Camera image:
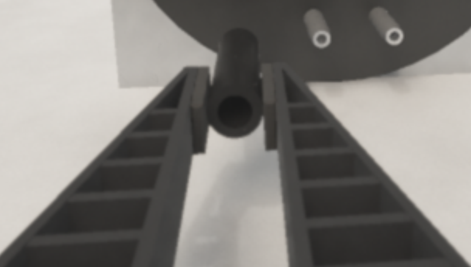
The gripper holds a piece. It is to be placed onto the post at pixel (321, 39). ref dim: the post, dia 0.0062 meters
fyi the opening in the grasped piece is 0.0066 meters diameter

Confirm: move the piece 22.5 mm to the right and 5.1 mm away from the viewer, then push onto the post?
Not yet. Swing the piece's tail end 3.1° away from the viewer, pivoting on its leading end. Then make that move, and push it straight on.
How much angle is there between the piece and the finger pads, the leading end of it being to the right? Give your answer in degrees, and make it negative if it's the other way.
-0.1
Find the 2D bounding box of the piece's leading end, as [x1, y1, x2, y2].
[218, 27, 259, 66]
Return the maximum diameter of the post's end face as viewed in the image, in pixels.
17 px
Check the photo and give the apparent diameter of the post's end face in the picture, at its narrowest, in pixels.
16 px
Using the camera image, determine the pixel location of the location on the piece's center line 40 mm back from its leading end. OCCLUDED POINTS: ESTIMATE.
(235,99)
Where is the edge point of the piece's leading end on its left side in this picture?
(219,51)
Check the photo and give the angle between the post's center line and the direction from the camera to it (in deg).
18.6°
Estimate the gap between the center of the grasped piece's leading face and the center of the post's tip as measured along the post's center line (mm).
9.9 mm
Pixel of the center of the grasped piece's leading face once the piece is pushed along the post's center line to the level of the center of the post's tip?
(239,36)
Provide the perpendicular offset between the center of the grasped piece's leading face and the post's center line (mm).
23.1 mm
